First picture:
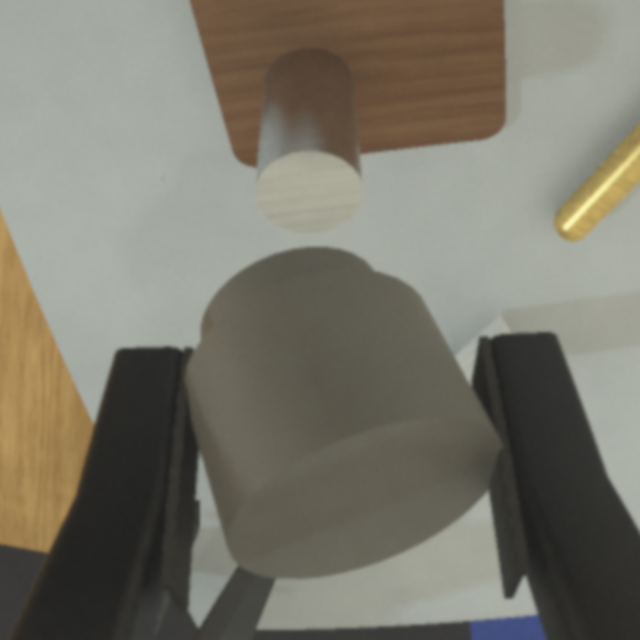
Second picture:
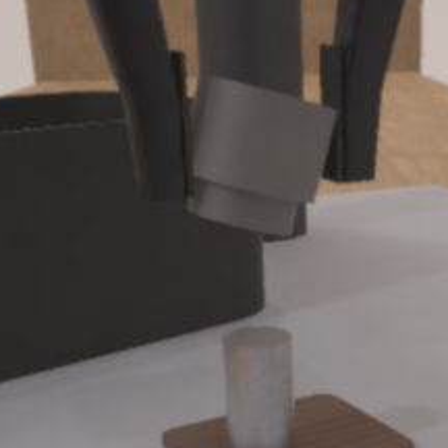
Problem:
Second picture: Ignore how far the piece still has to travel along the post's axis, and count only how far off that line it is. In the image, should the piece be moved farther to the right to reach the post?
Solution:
Yes
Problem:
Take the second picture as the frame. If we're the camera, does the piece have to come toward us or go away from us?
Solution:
toward us
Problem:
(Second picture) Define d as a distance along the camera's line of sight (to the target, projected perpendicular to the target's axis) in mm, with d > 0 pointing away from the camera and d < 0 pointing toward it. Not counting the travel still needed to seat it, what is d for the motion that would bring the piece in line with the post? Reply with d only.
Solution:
-1.8
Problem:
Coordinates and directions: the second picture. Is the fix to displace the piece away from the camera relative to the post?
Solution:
No
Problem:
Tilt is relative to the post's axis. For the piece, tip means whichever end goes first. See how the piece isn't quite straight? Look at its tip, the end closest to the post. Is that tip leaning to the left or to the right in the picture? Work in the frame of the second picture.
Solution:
Left
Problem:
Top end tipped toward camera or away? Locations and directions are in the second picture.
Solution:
away
